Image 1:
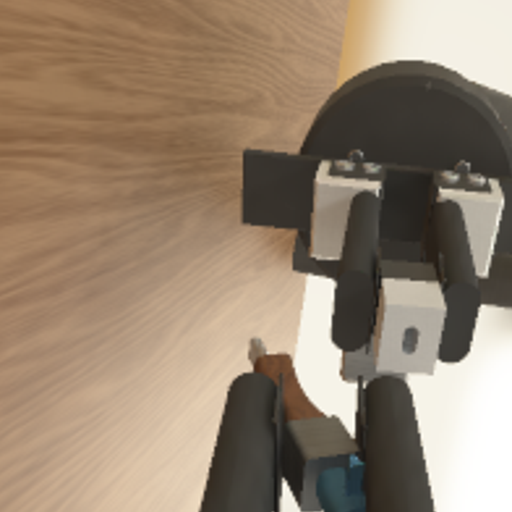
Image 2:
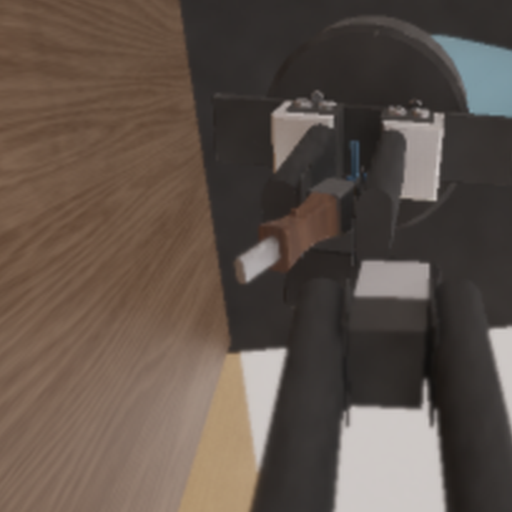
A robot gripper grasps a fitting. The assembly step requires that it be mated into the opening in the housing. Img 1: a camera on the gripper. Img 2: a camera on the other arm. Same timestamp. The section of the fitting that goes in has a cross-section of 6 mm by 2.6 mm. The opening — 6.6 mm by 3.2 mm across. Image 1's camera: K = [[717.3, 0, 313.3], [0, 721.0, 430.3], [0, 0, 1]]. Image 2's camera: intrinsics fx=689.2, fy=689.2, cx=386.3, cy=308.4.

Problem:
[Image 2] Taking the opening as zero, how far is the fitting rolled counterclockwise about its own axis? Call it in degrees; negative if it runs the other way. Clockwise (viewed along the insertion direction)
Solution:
-1

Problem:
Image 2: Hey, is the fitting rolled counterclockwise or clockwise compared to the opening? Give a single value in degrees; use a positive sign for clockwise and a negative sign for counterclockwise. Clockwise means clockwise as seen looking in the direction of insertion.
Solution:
1

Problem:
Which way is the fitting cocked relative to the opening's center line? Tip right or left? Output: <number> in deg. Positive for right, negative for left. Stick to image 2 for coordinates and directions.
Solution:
-20

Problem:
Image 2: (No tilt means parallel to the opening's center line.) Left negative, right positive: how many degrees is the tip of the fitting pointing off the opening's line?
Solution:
-20°

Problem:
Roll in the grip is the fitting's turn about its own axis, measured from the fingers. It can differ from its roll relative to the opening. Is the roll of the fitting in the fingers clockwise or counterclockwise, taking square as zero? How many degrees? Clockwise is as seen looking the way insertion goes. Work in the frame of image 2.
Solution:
4° clockwise
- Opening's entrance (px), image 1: (410, 340)
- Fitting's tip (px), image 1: (254, 349)
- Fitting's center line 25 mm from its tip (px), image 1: (291, 413)
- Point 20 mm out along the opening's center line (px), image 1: (419, 389)
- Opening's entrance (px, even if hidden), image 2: (395, 298)
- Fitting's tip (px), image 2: (240, 271)
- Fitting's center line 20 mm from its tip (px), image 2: (291, 236)
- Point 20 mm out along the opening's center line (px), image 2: (402, 254)
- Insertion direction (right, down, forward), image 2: [-0.08, 0.50, -0.86]
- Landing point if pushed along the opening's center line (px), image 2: (230, 288)
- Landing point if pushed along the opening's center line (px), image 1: (257, 332)
